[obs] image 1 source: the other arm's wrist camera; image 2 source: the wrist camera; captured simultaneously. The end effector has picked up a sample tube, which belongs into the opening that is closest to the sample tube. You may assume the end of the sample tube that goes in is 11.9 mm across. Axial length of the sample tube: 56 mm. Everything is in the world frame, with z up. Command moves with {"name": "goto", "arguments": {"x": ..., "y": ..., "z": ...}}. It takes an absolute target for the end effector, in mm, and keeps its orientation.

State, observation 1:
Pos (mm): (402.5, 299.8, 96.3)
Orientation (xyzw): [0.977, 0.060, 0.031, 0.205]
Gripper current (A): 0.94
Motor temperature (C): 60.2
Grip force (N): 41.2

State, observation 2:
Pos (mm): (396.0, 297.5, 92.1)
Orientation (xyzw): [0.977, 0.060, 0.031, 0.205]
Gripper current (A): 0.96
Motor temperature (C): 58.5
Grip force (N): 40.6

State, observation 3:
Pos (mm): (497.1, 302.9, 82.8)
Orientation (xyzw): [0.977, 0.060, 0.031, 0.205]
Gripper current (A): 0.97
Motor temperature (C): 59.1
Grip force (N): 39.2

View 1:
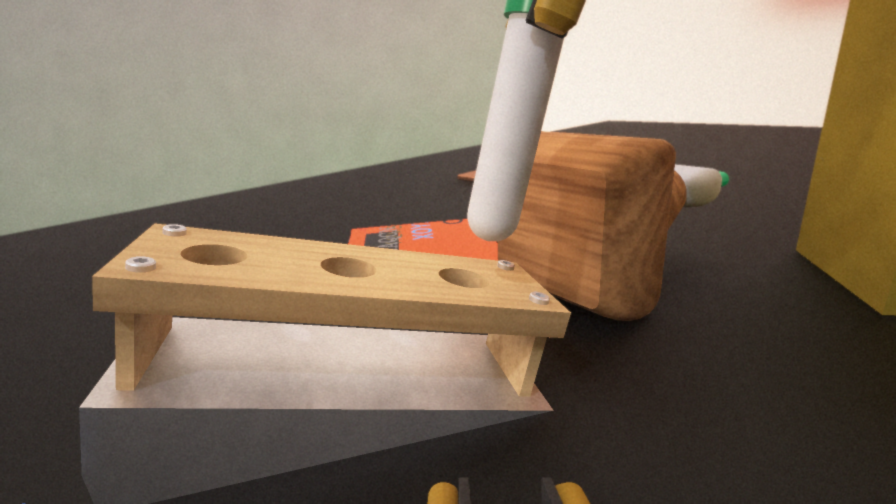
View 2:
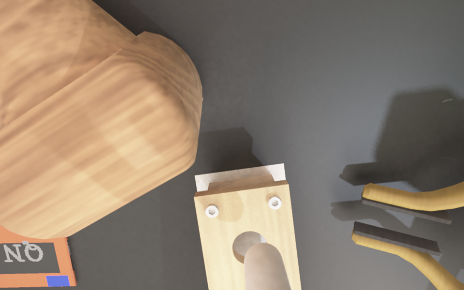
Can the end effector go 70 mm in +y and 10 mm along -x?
{"name": "goto", "arguments": {"x": 487.1, "y": 372.9, "z": 82.8}}
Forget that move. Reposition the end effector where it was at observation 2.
{"name": "goto", "arguments": {"x": 396.0, "y": 297.5, "z": 92.1}}
